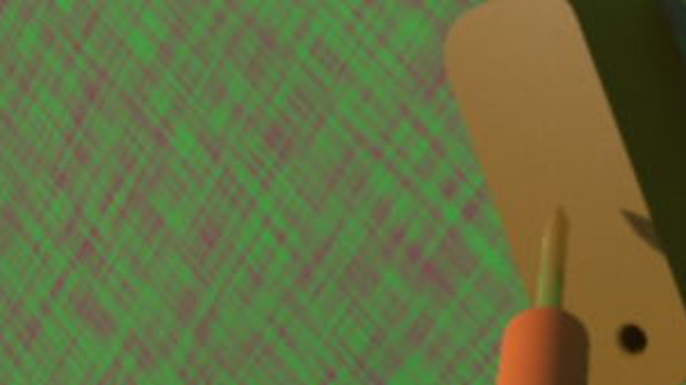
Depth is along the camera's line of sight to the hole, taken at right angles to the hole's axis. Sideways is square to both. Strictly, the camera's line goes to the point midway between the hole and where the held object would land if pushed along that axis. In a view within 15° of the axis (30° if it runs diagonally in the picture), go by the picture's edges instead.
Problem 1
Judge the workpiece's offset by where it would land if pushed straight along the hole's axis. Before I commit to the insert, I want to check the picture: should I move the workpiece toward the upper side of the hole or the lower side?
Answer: Move it toward the lower side in the picture.
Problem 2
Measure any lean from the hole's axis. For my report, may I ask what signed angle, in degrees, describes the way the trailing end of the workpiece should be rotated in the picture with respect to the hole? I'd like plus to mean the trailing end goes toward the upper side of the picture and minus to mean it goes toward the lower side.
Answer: +29°
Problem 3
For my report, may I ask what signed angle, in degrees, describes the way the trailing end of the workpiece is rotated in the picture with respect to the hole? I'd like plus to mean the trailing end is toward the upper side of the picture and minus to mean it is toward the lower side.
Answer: -29°
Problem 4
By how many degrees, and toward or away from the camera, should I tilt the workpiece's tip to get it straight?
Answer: 17 degrees, toward the camera.
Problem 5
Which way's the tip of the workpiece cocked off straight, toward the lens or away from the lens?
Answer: Away
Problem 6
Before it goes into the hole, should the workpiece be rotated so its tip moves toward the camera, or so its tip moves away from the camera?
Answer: It should be rotated so its tip moves toward the camera.
